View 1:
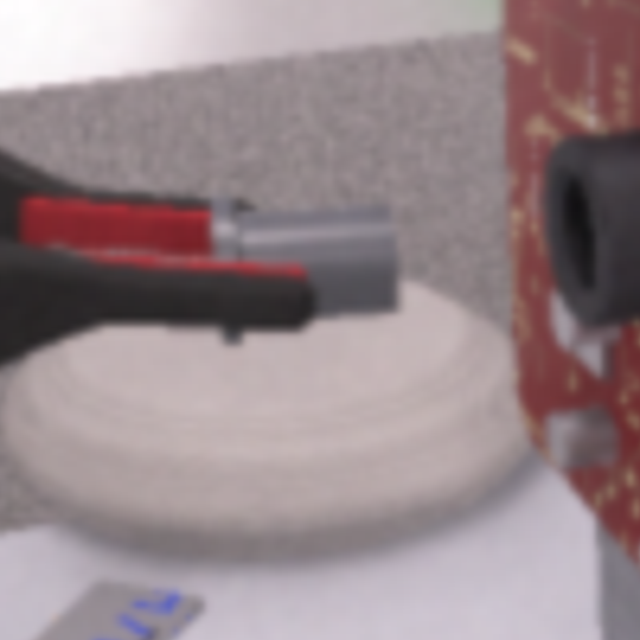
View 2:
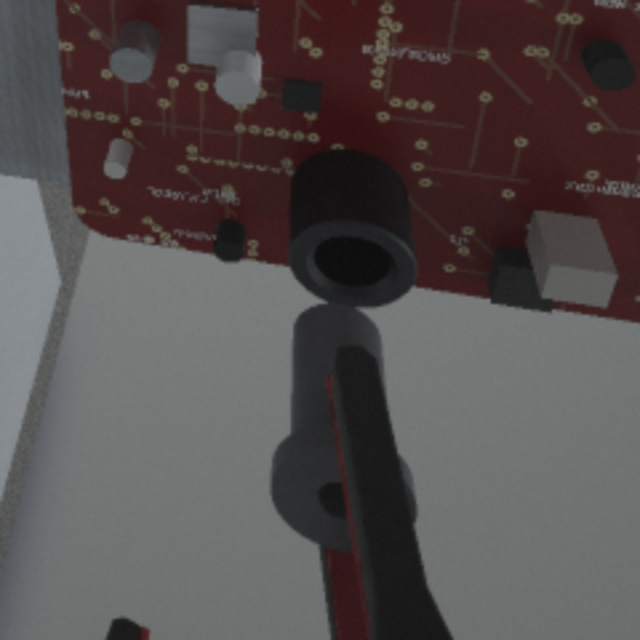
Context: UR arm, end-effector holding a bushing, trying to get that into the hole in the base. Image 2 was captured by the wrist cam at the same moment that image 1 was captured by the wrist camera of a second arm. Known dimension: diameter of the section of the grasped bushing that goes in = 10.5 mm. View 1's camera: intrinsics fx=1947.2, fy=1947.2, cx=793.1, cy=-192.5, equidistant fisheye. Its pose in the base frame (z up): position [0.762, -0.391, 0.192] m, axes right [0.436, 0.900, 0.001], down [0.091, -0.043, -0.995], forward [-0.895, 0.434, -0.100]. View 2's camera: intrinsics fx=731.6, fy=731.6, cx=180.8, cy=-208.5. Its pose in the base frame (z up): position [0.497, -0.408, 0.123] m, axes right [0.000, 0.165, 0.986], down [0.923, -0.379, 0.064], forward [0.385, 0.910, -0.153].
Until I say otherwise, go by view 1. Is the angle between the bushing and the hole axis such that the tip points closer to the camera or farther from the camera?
closer
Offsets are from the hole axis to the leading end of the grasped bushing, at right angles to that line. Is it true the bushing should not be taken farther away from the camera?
Yes
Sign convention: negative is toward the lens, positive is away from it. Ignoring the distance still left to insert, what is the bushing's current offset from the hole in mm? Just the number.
9.0
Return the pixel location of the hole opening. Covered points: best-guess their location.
[572, 233]
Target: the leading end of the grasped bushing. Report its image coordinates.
[392, 258]
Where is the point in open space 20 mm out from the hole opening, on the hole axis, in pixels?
[361, 259]
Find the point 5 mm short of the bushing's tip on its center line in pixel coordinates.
[340, 262]
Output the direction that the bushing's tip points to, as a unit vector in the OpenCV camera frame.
[0.95, -0.03, 0.31]
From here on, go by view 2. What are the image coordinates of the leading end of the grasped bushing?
[336, 337]
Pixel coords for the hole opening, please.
[351, 267]
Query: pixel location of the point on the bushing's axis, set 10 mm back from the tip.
[340, 427]
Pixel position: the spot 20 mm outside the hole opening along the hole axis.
[359, 432]
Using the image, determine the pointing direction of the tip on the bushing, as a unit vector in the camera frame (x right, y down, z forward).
[0.17, -0.26, 0.95]
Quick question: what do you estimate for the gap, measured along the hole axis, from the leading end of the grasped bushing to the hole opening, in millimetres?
15.1
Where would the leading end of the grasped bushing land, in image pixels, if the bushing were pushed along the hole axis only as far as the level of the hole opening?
[333, 223]
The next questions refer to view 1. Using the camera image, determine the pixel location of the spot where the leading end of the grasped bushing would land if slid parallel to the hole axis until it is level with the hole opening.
[543, 240]
